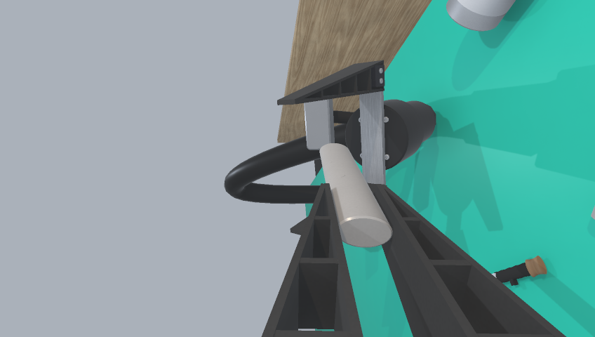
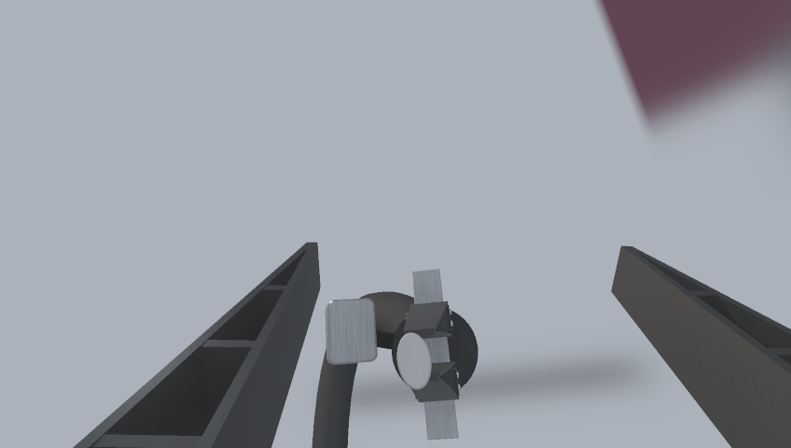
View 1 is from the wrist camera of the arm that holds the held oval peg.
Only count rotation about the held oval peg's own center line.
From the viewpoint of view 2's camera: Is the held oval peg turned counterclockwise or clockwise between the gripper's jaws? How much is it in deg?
4° counterclockwise
